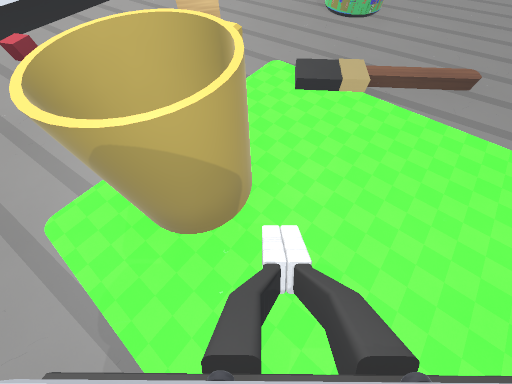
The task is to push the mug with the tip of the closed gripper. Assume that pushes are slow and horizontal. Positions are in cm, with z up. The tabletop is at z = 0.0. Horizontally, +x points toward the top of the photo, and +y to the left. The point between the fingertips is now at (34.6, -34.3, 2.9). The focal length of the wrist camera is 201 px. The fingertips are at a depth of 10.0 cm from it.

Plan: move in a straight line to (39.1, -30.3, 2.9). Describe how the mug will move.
It slides along with almost no turn.
